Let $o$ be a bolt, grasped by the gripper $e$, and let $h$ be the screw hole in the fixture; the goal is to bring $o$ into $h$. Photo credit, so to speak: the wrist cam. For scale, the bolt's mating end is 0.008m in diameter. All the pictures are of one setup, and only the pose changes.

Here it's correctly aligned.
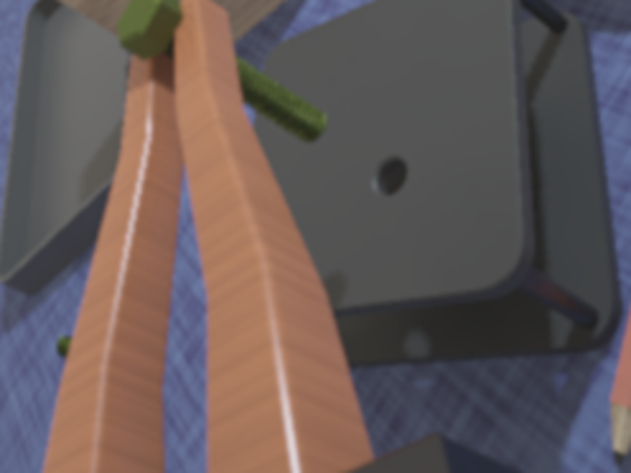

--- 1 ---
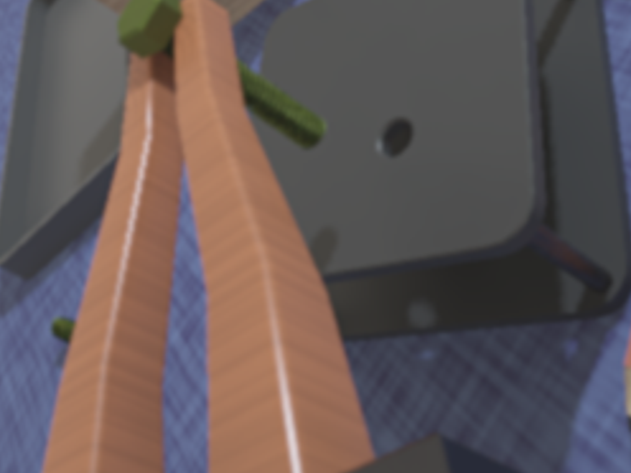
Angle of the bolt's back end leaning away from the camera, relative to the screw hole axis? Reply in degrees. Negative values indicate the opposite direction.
0.9
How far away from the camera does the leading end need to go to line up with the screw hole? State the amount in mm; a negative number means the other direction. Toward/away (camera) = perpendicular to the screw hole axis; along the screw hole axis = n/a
-2.7
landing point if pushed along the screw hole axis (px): (364, 168)
